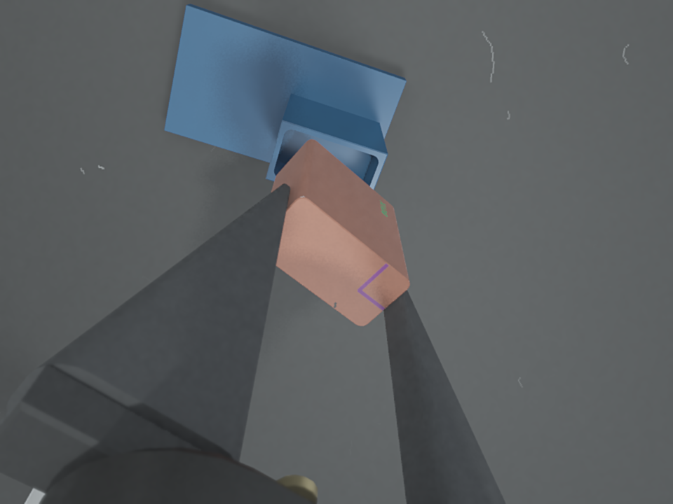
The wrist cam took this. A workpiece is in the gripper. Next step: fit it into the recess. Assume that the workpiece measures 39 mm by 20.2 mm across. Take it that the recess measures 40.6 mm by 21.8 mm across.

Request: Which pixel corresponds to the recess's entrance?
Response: (326, 166)

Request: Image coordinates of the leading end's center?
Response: (335, 194)

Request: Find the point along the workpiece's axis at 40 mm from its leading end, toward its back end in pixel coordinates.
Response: (334, 251)

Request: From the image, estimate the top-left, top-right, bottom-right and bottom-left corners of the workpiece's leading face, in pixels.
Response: (311, 136), (396, 209), (357, 247), (272, 179)

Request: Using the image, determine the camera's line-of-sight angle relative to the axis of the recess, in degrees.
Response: 20.0°

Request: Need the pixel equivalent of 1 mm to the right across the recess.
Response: 2.4

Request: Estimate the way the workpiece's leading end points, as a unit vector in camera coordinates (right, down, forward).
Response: [0.01, -0.48, 0.88]

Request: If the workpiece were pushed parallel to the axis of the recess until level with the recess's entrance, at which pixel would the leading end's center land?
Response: (335, 154)

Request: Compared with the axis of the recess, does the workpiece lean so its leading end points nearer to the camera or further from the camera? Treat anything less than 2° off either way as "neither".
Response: neither

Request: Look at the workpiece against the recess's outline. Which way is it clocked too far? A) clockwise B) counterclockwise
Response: A

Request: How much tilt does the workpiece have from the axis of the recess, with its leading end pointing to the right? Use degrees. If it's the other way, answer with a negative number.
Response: +0.5

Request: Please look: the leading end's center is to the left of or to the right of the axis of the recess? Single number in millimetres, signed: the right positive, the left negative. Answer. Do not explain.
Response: +3.8

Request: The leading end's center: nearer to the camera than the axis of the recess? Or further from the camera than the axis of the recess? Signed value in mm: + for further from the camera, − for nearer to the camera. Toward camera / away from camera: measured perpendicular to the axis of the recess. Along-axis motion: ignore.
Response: -5.4

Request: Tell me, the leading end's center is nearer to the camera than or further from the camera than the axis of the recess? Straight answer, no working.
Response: Nearer

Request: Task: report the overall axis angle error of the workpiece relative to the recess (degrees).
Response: 0.5°
